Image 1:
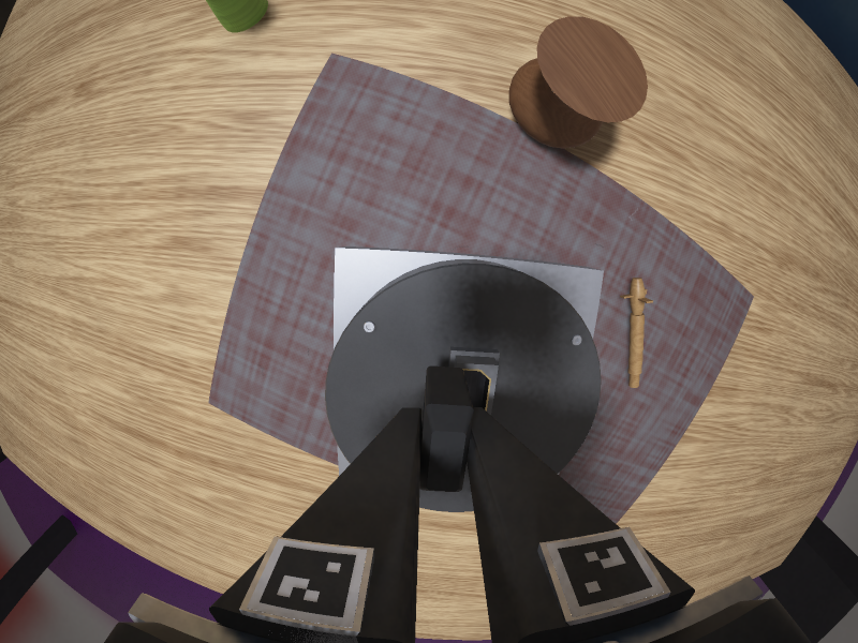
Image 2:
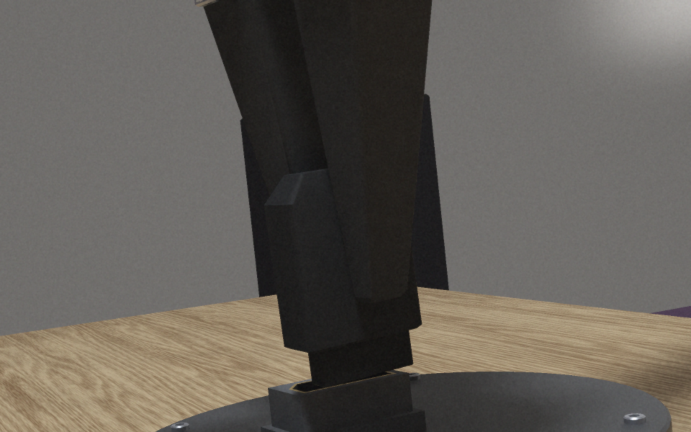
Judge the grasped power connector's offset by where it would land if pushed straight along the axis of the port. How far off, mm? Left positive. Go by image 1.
12.6 mm
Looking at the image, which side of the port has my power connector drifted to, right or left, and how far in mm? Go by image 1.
Left, 12.6 mm
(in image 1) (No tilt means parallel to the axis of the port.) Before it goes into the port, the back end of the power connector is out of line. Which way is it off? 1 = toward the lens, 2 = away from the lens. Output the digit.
1
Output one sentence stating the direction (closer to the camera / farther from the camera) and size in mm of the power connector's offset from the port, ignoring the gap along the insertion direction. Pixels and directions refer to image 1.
The power connector is 5.5 mm closer to the camera.
